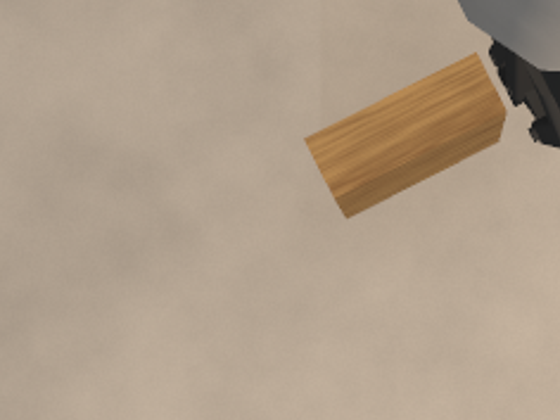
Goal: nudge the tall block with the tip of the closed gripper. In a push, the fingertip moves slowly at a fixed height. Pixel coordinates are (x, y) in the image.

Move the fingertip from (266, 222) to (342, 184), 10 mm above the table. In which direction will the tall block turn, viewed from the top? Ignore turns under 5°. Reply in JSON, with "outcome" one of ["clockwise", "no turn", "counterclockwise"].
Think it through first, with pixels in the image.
In the image, it goes mostly right.
The center of mass is at (407, 140). Projected to the push's height, it's at (408, 150).
The push's line passes through the center of mass.
Pushing right, through the center of mass, slides it with almost no turn.
Answer: {"outcome": "no turn"}
